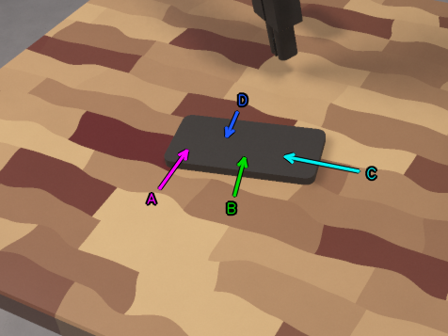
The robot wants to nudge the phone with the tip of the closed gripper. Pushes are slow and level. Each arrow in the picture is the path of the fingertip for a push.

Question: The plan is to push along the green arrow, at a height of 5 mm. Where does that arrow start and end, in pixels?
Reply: From (234, 195) to (244, 158)

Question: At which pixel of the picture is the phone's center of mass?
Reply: (246, 148)

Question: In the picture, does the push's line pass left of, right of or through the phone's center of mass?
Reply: Through it

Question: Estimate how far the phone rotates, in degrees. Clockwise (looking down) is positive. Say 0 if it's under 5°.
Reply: 0
